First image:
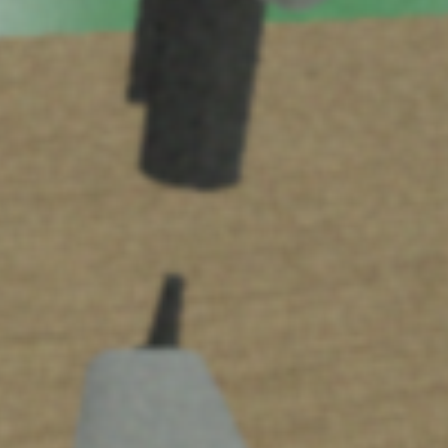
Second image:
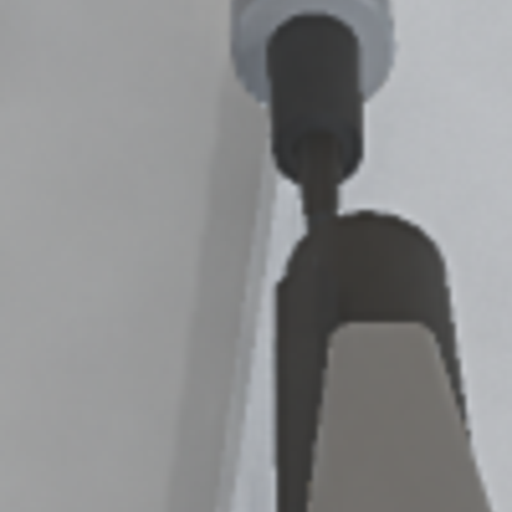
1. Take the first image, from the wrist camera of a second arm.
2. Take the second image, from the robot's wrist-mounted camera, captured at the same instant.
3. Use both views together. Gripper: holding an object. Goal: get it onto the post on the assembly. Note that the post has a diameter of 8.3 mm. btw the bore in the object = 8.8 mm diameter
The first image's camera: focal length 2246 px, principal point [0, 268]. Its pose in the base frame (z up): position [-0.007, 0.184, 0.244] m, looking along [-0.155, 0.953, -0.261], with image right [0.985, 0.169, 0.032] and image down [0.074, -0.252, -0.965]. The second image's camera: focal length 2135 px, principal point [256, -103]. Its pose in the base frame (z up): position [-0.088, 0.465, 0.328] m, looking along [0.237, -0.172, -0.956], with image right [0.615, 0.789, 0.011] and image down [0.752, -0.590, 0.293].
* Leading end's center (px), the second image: [365, 278]
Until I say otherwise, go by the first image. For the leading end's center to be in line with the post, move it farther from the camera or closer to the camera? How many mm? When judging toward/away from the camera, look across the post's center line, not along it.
Closer, 4.1 mm
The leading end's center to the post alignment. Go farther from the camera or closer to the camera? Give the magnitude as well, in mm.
Closer, 4.1 mm
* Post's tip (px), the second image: [321, 225]
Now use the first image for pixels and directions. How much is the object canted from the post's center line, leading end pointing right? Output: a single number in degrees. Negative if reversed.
2.1
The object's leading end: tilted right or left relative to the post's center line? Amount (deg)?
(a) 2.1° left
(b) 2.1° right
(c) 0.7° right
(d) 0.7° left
b
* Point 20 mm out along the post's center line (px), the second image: [330, 398]
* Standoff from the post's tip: 10.7 mm
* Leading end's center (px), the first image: [188, 175]
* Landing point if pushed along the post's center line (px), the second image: [358, 191]
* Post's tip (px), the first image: [175, 277]
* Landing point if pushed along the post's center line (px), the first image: [172, 262]
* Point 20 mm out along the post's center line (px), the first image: [206, 109]
